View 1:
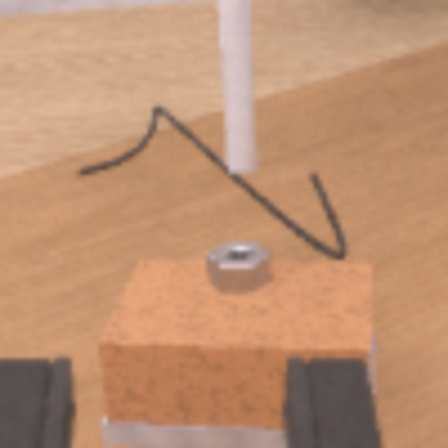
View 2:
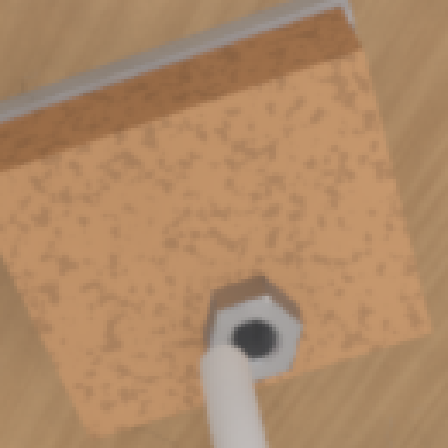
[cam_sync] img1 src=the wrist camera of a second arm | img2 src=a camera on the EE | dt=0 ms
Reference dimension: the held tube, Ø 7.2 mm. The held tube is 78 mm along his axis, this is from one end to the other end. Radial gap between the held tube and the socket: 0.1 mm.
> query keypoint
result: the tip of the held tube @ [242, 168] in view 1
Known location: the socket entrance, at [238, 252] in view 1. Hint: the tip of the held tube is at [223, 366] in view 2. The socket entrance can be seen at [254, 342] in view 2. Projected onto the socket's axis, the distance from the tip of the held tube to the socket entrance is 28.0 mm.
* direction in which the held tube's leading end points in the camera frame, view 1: [0.07, 0.89, 0.45]
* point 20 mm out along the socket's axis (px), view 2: [267, 405]
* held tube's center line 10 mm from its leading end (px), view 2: [231, 403]
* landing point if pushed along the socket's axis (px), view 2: [210, 278]
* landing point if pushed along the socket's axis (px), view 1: [245, 274]
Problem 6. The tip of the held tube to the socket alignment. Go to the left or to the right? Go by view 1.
left
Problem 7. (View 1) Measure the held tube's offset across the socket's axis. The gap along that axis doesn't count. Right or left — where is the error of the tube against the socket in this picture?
Right
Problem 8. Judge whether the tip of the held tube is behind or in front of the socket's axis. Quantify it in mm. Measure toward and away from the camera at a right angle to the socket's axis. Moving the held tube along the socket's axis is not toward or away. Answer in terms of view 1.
14 mm in front
